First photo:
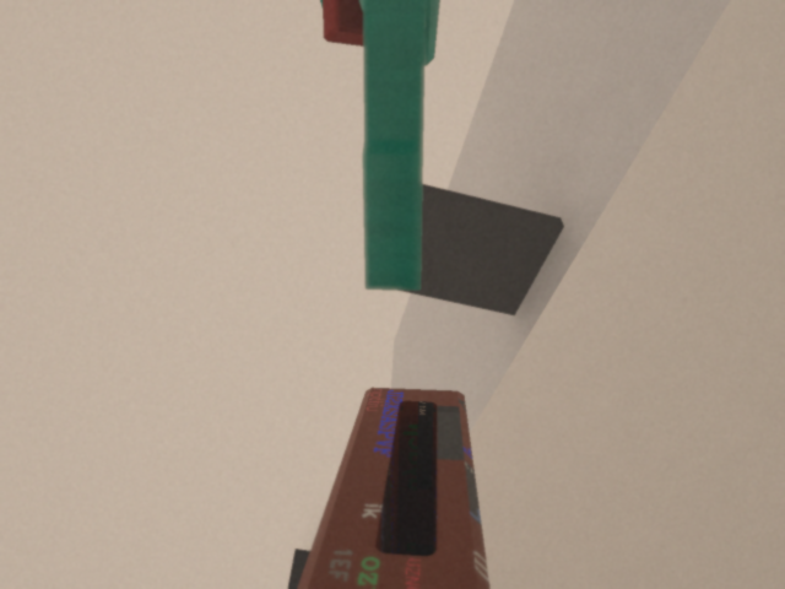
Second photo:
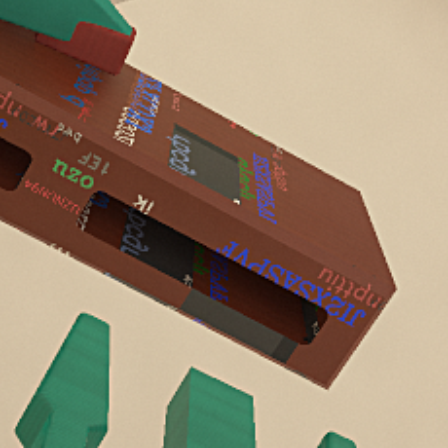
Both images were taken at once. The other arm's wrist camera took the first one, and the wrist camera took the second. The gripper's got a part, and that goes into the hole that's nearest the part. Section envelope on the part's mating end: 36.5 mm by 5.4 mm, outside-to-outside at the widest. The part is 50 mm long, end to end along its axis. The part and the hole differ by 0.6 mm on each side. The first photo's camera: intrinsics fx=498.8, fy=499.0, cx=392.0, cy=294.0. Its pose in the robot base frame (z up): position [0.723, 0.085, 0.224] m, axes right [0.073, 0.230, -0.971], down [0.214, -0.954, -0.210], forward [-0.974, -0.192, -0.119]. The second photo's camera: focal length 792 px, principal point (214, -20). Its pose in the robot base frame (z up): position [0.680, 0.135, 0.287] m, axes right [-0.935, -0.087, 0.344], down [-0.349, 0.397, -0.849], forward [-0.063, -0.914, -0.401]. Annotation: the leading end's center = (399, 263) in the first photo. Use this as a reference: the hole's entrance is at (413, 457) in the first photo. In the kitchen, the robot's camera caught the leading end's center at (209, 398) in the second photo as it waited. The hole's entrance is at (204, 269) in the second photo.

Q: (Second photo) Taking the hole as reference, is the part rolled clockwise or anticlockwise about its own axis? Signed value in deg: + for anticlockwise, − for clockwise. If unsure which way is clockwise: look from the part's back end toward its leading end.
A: 2
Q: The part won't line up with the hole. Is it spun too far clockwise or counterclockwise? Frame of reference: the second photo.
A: It's spun 2° too far counterclockwise.
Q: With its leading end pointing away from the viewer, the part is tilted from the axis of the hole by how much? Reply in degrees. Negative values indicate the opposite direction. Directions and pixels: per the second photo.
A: 0
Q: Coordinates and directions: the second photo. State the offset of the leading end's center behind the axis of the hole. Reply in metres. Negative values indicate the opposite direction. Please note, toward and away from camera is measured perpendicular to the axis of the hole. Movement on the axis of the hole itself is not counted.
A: -0.0018
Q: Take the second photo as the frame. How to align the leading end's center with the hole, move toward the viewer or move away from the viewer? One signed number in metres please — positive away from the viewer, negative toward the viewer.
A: 0.0018
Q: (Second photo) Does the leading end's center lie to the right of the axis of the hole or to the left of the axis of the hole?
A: Right
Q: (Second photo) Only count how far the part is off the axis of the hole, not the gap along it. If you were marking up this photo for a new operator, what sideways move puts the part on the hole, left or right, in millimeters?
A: Left, 1.1 mm
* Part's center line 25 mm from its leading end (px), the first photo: (401, 53)
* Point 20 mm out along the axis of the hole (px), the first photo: (415, 319)
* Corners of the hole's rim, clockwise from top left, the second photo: (96, 187), (331, 312), (307, 348), (73, 225)
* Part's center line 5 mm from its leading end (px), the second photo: (209, 434)
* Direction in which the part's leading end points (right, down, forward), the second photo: [0.01, -0.20, 0.98]
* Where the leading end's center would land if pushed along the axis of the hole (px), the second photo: (212, 257)
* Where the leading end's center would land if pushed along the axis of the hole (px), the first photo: (398, 456)
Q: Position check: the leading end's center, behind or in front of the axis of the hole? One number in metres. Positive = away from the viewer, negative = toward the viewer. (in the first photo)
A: 0.0002
